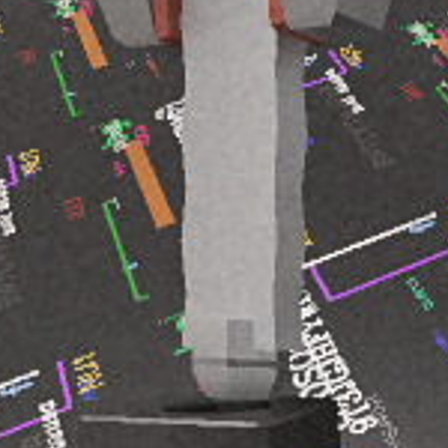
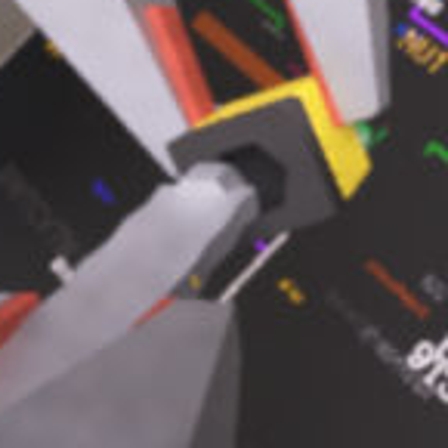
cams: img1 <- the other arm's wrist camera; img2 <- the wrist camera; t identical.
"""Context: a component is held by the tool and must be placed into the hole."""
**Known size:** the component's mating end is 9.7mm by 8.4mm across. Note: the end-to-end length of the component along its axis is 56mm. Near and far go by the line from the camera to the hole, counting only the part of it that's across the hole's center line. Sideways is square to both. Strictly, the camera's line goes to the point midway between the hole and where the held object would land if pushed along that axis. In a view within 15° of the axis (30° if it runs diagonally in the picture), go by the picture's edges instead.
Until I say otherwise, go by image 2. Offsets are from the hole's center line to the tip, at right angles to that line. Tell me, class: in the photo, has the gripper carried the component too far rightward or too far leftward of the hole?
It has carried it too far leftward.

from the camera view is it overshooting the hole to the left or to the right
to the left

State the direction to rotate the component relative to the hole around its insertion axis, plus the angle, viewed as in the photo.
counterclockwise, 20°

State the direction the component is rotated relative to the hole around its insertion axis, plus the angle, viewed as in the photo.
clockwise, 20°

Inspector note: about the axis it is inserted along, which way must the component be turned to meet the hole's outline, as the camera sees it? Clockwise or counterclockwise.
counterclockwise

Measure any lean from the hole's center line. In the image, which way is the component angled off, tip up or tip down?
Tip up

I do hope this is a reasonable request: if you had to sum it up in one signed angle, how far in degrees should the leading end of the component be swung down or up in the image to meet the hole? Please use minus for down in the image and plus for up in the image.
-6°
